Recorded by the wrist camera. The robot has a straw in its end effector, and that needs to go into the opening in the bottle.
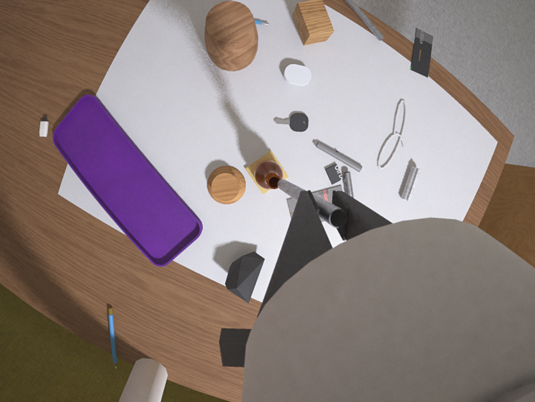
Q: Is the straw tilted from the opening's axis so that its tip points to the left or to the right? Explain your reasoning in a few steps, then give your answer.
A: Tip at (282, 184)
50 mm back along its center line: (296, 193)
If it were straight, that would be at (291, 193)
The difference has a component of 5.6 px to the right
At about 1.34 px/mm, that's 5.6 / 1.34 = 4.2 mm
Its back end leans asin(4.2 / 50) = 5° that way, so its tip points to the left
Final answer: Left

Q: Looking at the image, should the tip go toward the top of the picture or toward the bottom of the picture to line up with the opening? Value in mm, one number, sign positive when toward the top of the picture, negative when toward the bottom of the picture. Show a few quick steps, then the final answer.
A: Tip at (282, 184), opening at (274, 182)
Gap along the axis ≈ 14.2 mm
Pushed straight in, it lands at (280, 182)
Its miss has a component of 0.4 px toward the bottom of the picture
Scale that way ≈ 1.05 px/mm
Offset = 0.4 / 1.05 = 0.4 mm
Final answer: 0.4

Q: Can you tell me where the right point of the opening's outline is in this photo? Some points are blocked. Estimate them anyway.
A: (279, 182)

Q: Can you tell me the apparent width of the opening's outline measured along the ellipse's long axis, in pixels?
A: 11 px

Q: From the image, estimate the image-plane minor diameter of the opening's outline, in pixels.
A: 11 px

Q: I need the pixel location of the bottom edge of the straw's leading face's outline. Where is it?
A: (282, 189)

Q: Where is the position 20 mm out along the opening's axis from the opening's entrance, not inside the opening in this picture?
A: (276, 185)

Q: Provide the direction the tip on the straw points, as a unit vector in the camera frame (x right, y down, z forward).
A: [-0.16, -0.18, 0.97]
